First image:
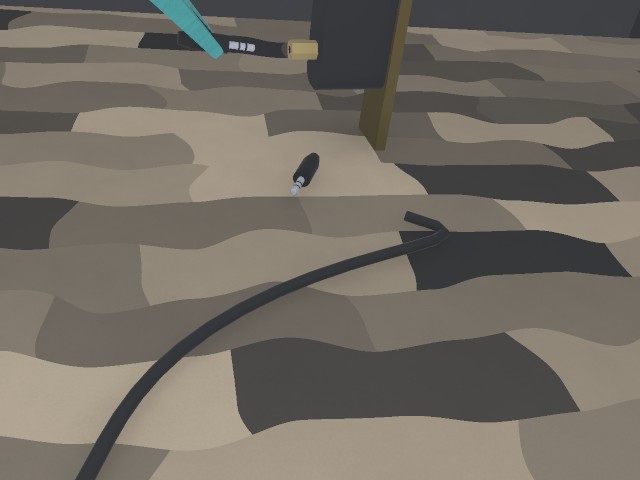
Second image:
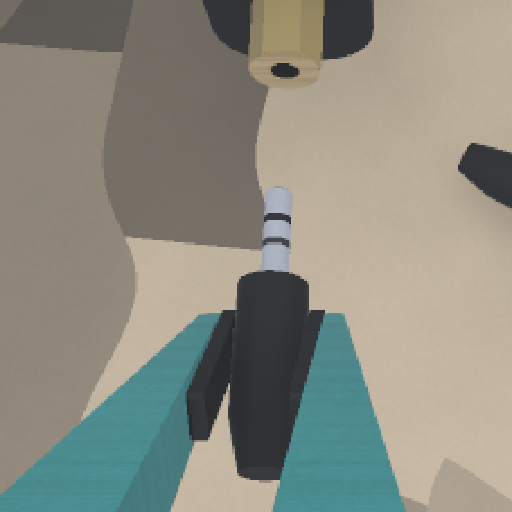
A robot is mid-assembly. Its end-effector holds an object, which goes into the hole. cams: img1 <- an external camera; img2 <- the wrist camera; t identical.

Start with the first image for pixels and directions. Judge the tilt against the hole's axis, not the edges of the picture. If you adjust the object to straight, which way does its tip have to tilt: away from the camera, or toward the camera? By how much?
Toward the camera, 3.1 degrees
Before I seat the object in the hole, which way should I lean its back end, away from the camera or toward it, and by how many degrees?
Away from the camera, by 3.1 degrees.
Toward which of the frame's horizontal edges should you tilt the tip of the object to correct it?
Toward the top edge
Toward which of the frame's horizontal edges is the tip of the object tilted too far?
Toward the bottom edge
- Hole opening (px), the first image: (289, 49)
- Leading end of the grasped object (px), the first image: (254, 48)
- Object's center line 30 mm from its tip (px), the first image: (195, 40)
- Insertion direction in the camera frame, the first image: [0.96, -0.08, 0.28]
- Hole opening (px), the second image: (284, 70)
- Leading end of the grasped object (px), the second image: (279, 191)
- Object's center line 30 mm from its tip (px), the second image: (266, 405)
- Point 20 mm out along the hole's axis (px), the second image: (279, 204)
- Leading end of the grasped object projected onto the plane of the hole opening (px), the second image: (284, 68)
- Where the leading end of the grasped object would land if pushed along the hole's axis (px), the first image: (289, 48)
